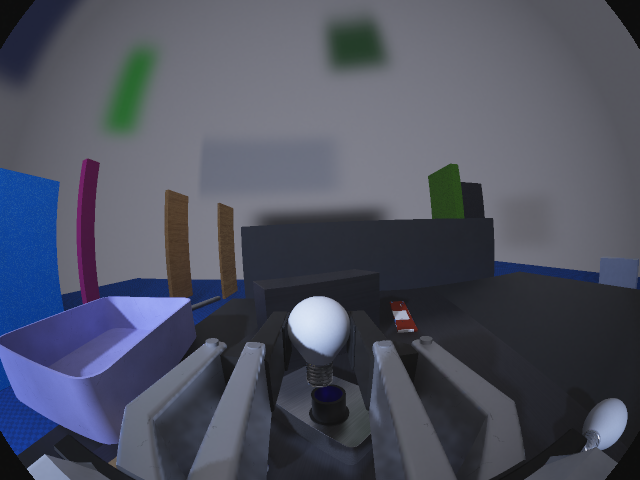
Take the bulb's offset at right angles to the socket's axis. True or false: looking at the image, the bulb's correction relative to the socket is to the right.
True
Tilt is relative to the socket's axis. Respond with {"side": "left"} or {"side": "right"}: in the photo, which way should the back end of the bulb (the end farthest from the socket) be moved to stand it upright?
{"side": "left"}
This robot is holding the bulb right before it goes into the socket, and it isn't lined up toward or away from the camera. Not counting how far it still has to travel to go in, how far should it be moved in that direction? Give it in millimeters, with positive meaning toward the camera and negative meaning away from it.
-3 mm
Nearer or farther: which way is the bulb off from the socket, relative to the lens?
Nearer
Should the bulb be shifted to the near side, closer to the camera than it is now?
No
